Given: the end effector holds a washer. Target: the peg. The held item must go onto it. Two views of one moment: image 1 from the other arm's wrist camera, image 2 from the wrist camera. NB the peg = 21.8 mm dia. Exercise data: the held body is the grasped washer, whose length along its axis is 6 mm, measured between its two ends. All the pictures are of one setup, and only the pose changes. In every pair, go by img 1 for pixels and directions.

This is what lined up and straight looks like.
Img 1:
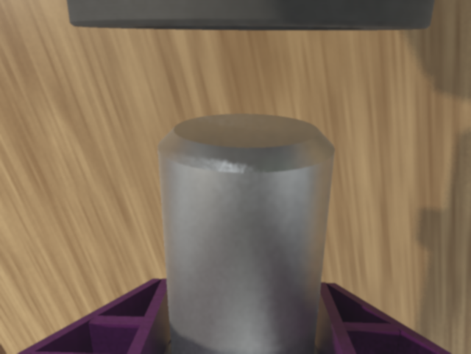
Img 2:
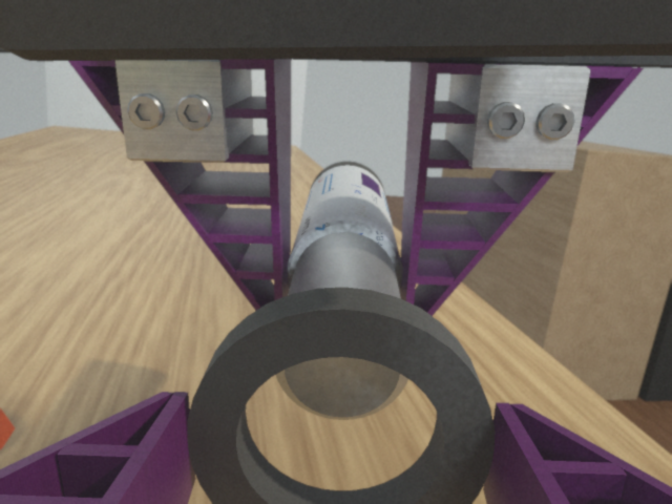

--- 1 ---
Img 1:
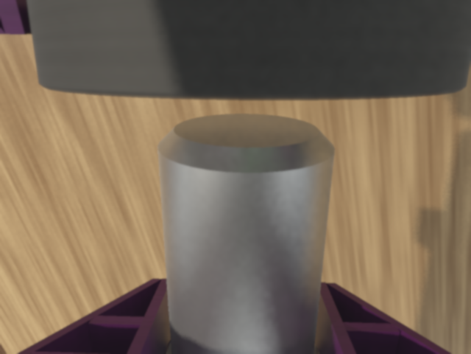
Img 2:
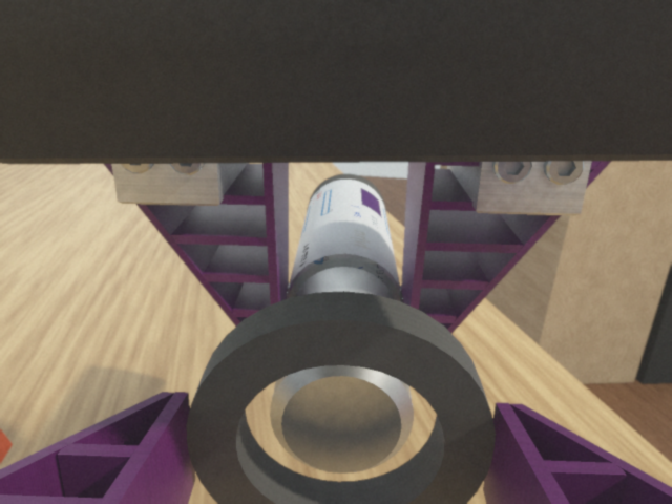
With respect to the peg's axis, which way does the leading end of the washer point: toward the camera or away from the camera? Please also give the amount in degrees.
toward, 4 degrees
